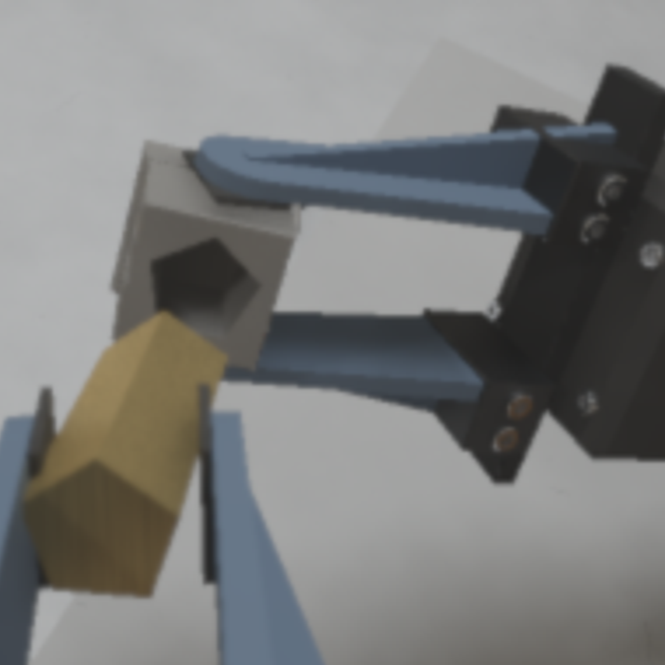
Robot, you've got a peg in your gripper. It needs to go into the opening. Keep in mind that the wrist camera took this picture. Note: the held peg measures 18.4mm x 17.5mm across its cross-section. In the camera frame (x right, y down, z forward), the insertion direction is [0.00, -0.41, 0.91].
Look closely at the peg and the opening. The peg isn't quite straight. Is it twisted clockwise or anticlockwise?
anticlockwise
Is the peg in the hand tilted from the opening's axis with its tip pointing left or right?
Right
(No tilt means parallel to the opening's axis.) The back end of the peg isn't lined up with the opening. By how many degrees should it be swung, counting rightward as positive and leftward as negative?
+8°
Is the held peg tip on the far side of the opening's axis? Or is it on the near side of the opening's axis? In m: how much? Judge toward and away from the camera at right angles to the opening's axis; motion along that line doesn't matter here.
Near side, 0.0014 m
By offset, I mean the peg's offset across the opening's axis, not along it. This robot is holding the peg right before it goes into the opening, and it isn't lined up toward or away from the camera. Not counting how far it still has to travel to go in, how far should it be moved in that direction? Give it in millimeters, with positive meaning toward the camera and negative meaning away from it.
-1.4 mm
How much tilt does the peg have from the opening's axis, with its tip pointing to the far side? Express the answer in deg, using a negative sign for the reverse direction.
5
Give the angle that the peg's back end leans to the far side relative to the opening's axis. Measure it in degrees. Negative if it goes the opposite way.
-5
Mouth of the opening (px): (201, 289)
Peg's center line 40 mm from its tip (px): (103, 524)
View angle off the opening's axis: 27 degrees
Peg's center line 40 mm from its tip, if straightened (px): (154, 556)
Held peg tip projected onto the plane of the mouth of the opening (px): (171, 281)
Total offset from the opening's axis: 0.0055 m
